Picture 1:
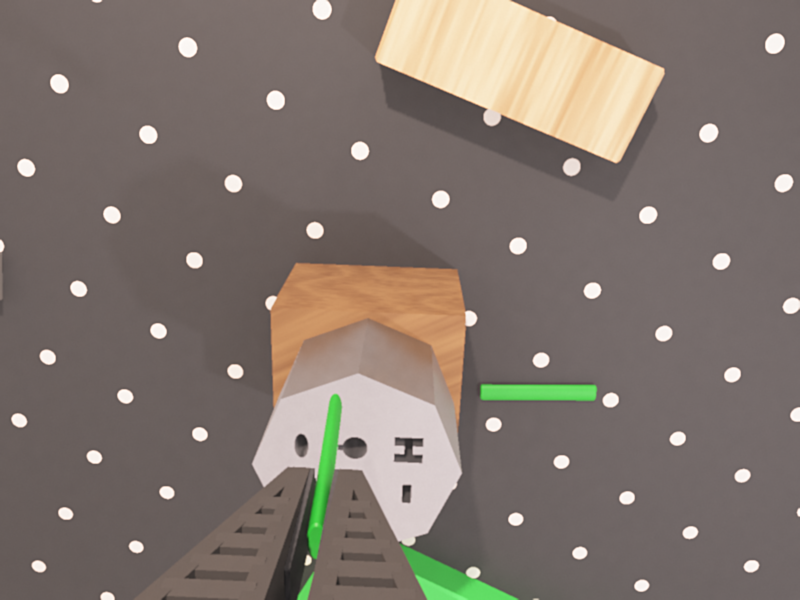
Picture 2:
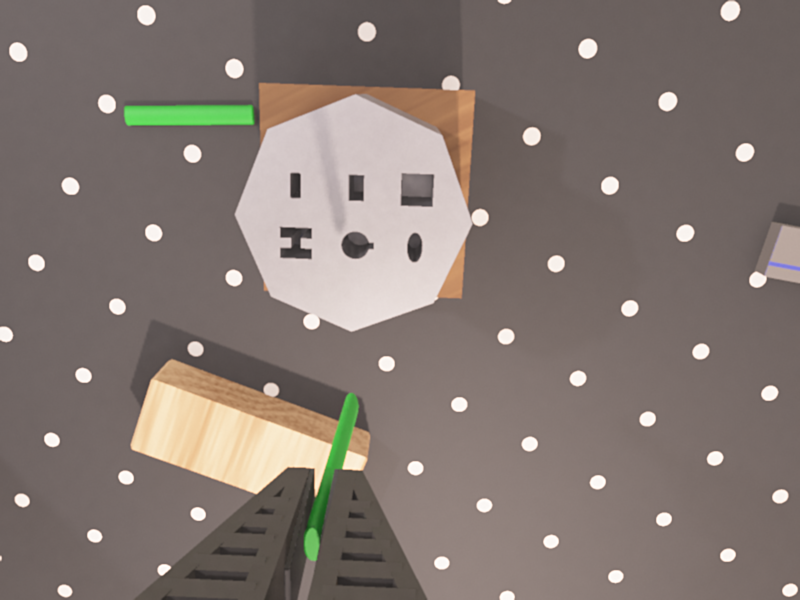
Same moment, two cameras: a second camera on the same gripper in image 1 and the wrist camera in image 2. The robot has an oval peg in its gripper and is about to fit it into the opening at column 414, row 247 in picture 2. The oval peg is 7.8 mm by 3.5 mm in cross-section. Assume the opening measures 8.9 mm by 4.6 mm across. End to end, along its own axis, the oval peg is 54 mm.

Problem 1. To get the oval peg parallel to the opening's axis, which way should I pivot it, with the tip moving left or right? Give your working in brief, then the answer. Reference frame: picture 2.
Tip at x=351, y=405
50 mm back along its center line: x=316, y=529
If it were straight, that would be at x=328, y=523
The difference has a component of 11.2 px left
At about 5.39 px/mm, that's 11.2 / 5.39 = 2.1 mm
Its rear end leans asin(2.1 / 50) = 2° that way, so its tip points right
Answer: left
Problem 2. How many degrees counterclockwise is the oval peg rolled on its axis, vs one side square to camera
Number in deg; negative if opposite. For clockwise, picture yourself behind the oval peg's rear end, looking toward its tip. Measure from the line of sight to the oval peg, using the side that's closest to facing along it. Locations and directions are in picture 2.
13
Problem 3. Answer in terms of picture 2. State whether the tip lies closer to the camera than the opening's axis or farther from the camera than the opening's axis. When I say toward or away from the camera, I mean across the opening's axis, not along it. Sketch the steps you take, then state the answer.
Picture 2: tip at x=351, y=405, opening at x=414, y=247
Picture 1: tip at x=335, y=406, opening at x=301, y=445
Let g be the gap along the axis, d the offset away from picture 2's camera, and s the offset to the right in picture 2
s ≈ -11.7 mm
In picture 2 it looks 39.9 mm out along the axis: 0.21 g + 0.97 d + 0.13 s = 39.9
In picture 1 it looks -11.6 mm out along the axis: 0.54 g - 0.83 d + 0.14 s = -11.6
Solving: g = 35.4 mm, d = 35.0 mm
Answer: farther
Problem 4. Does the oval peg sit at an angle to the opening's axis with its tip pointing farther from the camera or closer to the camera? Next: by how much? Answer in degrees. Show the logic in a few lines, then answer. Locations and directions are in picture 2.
If it were straight, the oval peg would be seen about 26° from end-on
It's seen about 28° from end-on
Its rear end leans 28 - 26 = 2° farther from the camera, so its tip points closer to the camera
Answer: closer, 2°
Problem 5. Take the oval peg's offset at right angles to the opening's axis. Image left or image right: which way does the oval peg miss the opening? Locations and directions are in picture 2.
Image left
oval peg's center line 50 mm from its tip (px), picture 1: x=318, y=528
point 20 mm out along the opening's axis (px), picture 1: x=290, y=482
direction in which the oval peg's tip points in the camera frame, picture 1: [-0.02, -0.32, 0.95]
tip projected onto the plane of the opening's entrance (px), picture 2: x=361, y=355
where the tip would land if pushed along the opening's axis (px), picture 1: x=348, y=350
